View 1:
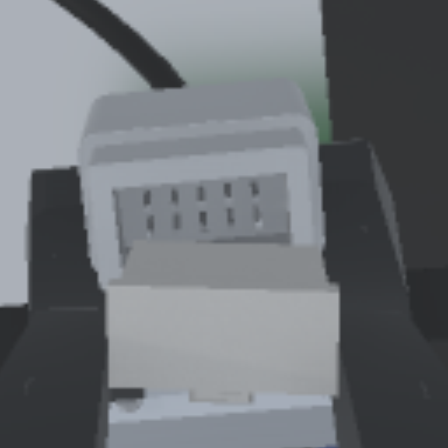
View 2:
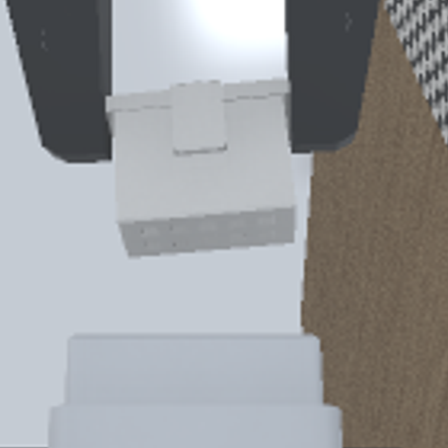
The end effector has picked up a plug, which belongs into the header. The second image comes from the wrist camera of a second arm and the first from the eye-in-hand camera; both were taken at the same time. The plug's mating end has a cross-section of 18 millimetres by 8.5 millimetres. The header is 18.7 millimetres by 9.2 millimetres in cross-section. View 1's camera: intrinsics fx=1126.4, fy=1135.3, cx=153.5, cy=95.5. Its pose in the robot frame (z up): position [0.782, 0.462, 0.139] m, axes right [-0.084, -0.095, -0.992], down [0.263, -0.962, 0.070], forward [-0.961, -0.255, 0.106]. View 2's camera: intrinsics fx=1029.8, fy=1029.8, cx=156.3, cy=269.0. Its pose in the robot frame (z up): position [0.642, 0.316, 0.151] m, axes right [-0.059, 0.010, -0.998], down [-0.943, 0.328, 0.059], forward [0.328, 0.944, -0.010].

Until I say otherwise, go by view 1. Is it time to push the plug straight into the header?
Not yet. Tilt the plug's tail end 2.8° right and 6.9° farther from the camera, pivoting on its leading end. Turn it 5.9° counterclockwise, as seen from its tail end. Move the plug 2 mm left and 2 mm closer to the camera. Then guide it straight in.
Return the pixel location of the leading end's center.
[225, 284]
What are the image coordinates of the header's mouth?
[203, 221]
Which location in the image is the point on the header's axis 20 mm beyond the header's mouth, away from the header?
[206, 302]
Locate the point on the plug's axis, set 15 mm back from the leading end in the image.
[222, 339]
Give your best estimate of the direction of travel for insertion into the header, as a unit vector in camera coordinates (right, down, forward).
[0.02, -0.26, 0.97]
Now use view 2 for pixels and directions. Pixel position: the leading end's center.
[208, 233]
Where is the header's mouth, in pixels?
[191, 352]
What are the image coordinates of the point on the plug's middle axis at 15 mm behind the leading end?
[199, 113]
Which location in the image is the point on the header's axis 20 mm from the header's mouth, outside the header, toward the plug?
[189, 172]
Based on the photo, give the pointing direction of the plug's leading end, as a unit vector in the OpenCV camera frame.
[0.05, 0.90, -0.44]
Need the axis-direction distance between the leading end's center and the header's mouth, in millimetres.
12 mm
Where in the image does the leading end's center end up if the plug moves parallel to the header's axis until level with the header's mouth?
[210, 348]
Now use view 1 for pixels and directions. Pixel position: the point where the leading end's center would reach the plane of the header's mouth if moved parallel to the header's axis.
[221, 236]
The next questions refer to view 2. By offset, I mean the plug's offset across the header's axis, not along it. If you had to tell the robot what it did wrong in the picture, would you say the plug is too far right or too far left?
I'd say it's too far right.
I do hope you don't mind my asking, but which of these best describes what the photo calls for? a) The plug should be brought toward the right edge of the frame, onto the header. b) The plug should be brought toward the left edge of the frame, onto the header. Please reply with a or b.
b
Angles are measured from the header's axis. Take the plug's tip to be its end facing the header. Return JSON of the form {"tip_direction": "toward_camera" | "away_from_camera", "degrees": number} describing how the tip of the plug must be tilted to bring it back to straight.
{"tip_direction": "away_from_camera", "degrees": 6.9}
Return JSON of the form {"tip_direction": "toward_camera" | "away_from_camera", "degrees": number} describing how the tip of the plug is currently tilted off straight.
{"tip_direction": "toward_camera", "degrees": 6.9}
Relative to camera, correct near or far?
Far
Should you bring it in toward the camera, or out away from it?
Out away from it
